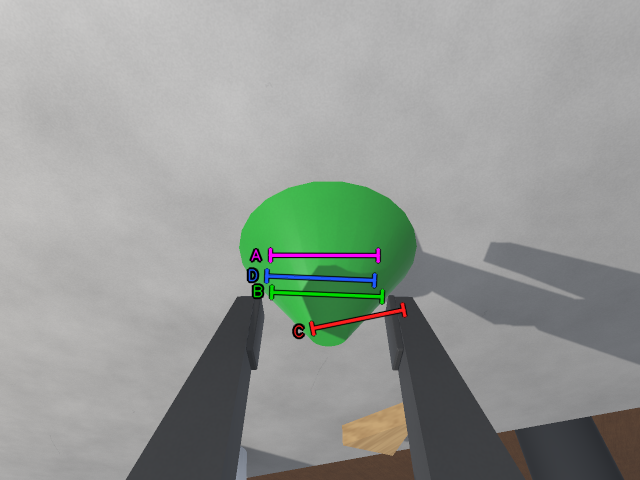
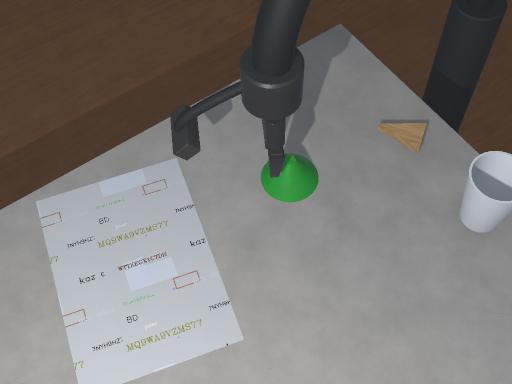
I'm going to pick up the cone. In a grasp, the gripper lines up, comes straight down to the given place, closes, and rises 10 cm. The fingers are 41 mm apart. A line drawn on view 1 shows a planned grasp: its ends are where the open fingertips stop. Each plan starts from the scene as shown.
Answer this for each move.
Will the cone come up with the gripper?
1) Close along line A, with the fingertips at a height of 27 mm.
No
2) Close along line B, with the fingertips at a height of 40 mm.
No
